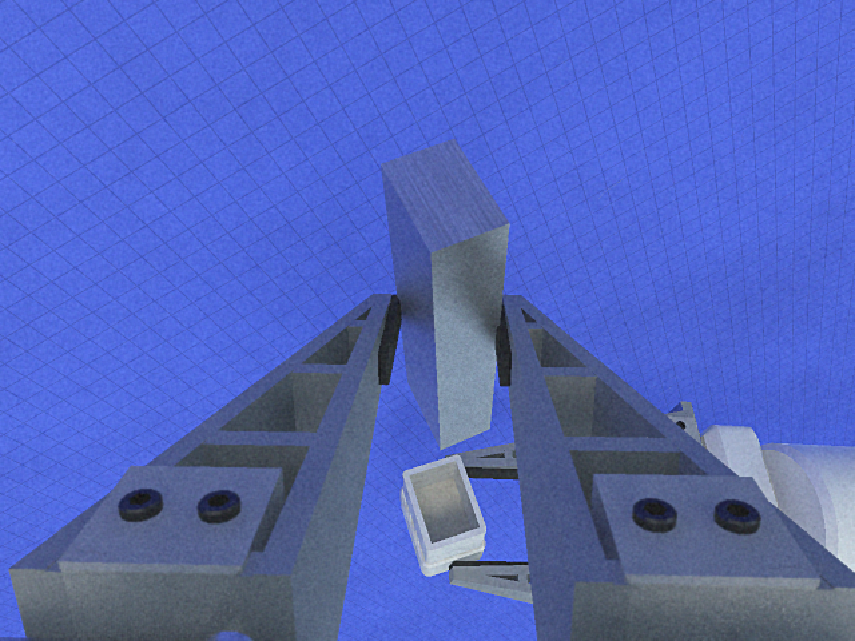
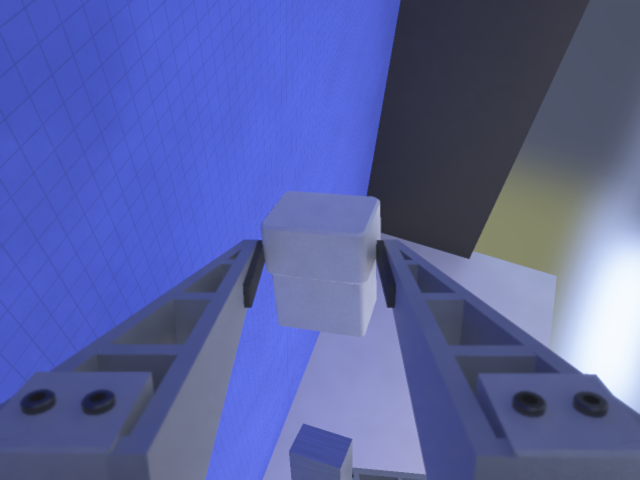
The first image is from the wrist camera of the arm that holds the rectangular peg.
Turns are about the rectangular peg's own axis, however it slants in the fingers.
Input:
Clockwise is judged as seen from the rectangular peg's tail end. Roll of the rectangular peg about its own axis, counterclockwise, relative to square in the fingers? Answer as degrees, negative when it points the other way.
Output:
26
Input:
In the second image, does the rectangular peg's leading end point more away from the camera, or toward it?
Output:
Toward
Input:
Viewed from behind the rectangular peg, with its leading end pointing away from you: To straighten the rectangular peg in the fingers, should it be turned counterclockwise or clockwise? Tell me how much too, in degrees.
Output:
Clockwise, 26°
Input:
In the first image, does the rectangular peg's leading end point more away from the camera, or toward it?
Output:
Away
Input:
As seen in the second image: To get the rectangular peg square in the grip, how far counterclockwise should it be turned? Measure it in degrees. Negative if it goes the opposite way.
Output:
26
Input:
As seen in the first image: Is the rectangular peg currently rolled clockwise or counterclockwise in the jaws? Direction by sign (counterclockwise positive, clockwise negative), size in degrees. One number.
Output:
26
